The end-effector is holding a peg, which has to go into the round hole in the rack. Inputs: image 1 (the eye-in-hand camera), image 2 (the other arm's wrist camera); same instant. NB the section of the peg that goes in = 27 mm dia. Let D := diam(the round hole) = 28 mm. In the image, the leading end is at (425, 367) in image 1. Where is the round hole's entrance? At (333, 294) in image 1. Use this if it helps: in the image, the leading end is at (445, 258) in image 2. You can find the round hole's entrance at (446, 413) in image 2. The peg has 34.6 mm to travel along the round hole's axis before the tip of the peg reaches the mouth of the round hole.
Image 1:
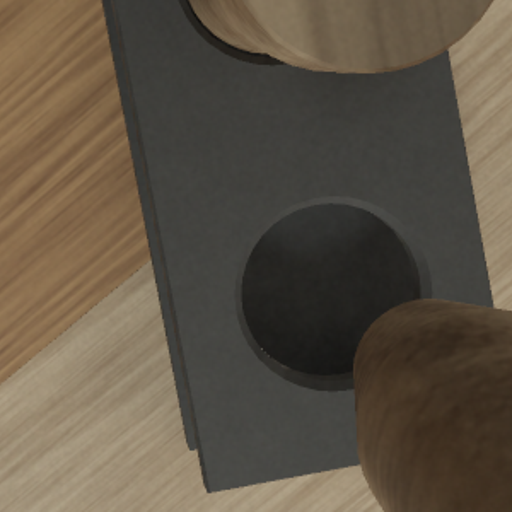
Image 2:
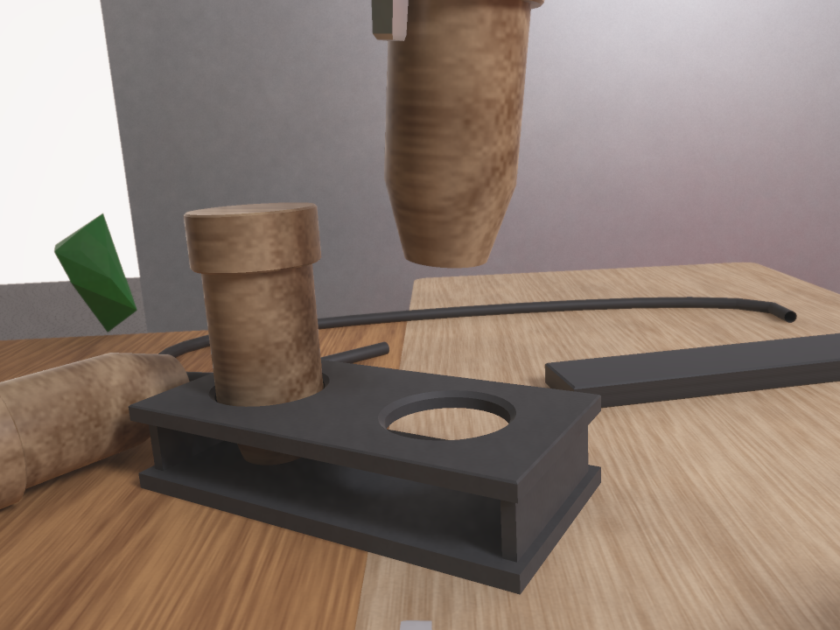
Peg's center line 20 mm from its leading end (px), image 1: (500, 448)
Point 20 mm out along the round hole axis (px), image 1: (376, 327)
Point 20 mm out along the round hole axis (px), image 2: (442, 325)
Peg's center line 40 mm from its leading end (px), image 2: (456, 56)
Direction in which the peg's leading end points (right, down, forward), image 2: [-0.04, 0.95, 0.30]
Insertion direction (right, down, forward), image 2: [0.05, 0.97, 0.23]
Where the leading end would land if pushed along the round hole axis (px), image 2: (452, 412)
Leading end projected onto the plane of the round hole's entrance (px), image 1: (339, 300)

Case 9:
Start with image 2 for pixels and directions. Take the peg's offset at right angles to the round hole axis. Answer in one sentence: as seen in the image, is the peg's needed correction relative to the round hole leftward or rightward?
Its needed correction is leftward.

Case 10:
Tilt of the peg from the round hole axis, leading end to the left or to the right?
Left

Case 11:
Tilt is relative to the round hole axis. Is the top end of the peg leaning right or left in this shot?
Right.

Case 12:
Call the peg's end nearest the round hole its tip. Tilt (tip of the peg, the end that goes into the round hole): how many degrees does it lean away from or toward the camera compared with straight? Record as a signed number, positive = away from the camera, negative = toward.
4°

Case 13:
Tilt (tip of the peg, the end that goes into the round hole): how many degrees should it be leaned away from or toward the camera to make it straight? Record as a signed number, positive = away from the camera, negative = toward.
-4°

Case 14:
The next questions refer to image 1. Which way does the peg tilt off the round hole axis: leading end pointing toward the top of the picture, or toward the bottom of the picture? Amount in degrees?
Up, 7°

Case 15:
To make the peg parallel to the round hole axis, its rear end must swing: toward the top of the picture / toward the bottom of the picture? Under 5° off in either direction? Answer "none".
Up
